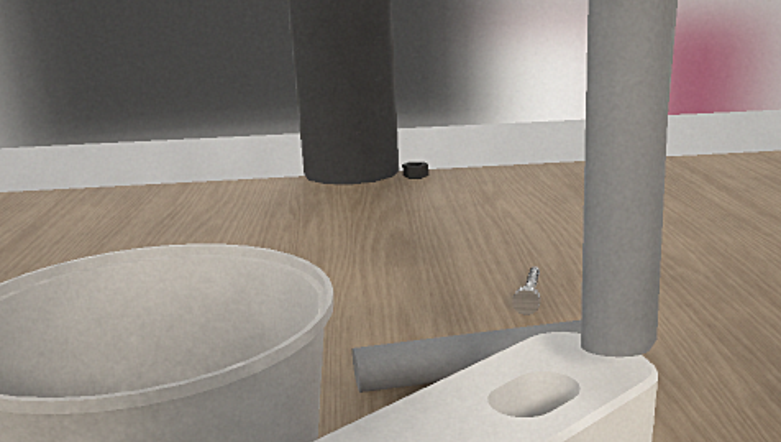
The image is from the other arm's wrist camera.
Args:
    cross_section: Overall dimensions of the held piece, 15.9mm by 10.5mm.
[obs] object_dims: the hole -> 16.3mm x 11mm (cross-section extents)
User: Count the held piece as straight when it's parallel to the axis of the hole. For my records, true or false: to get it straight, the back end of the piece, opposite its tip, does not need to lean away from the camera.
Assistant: True
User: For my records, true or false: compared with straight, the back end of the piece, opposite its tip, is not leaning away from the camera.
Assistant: False
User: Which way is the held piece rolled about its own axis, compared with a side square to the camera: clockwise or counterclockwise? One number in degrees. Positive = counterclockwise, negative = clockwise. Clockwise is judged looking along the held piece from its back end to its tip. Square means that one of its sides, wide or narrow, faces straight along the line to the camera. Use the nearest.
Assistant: -12
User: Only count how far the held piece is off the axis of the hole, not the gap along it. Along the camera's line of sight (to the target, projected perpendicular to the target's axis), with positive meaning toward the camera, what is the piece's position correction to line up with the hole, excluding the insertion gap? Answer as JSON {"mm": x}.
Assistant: {"mm": 5.6}
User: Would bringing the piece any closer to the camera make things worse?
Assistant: No
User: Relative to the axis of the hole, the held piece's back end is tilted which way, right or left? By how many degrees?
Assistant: left, 1 deg
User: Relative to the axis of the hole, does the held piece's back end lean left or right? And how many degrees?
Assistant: left, 1 deg
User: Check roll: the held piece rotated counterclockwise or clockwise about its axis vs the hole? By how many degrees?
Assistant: counterclockwise, 22 deg
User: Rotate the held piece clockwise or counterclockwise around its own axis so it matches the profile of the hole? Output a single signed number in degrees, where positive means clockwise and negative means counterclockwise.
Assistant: 22
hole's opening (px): (534, 393)
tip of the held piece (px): (619, 341)
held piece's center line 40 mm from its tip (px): (628, 73)
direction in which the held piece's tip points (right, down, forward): [0.03, 0.96, 0.28]
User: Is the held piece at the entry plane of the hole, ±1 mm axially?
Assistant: no
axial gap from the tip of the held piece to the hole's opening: 7.0 mm
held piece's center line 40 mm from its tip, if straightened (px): (638, 75)
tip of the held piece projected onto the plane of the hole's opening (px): (616, 381)
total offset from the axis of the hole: 13.9 mm
